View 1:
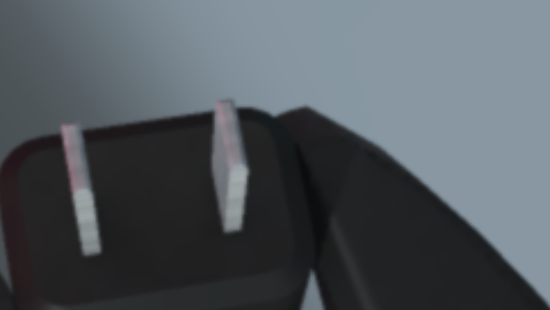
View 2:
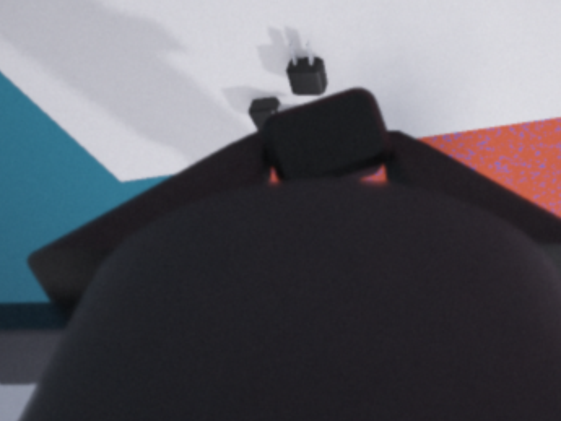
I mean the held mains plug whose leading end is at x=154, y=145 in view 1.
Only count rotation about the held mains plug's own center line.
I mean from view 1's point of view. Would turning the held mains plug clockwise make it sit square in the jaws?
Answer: No
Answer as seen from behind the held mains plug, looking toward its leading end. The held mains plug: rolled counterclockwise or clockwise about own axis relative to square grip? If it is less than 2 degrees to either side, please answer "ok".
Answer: Counterclockwise
